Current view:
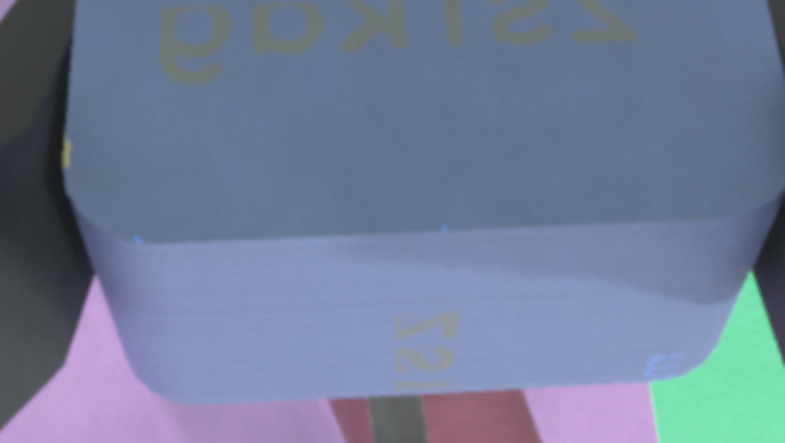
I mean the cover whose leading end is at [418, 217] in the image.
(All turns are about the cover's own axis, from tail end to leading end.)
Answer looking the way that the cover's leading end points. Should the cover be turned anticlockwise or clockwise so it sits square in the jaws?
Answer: Clockwise
